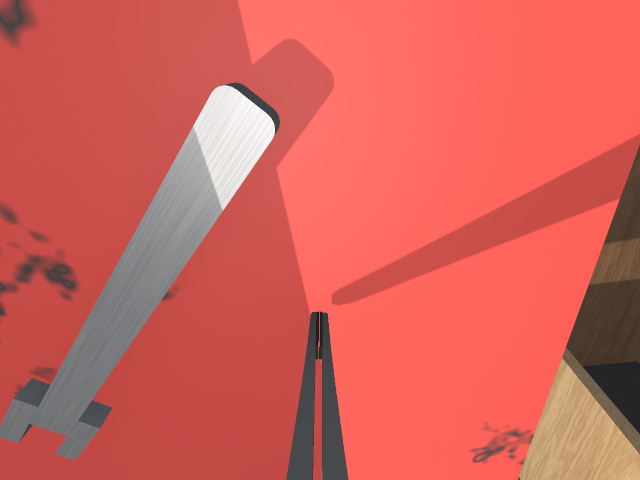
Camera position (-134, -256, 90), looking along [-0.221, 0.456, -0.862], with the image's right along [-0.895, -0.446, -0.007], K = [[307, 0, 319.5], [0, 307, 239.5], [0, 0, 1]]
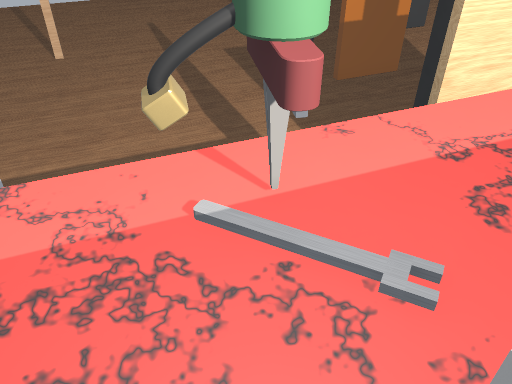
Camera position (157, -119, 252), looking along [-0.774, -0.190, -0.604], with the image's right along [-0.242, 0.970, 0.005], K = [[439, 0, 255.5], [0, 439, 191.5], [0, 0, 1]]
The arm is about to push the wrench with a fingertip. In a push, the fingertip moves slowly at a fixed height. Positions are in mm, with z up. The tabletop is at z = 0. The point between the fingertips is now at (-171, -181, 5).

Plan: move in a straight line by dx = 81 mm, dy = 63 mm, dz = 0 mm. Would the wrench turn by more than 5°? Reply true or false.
false

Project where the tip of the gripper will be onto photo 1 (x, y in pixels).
(75, 351)
